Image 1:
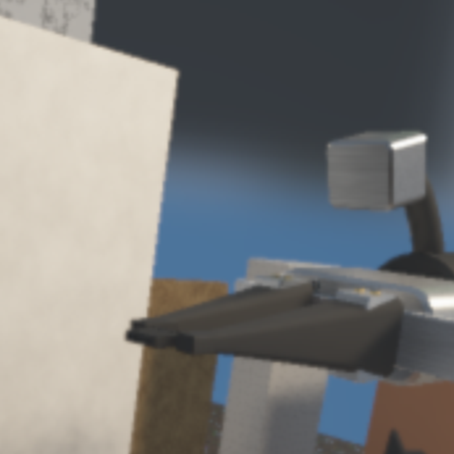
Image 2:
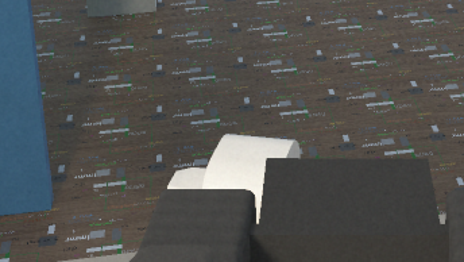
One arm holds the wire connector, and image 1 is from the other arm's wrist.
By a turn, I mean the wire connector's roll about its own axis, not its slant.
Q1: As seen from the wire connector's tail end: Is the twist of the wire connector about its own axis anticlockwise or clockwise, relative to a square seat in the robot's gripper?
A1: clockwise

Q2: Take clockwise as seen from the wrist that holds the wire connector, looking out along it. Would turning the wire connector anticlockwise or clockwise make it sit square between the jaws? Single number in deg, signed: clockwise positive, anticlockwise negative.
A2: -2
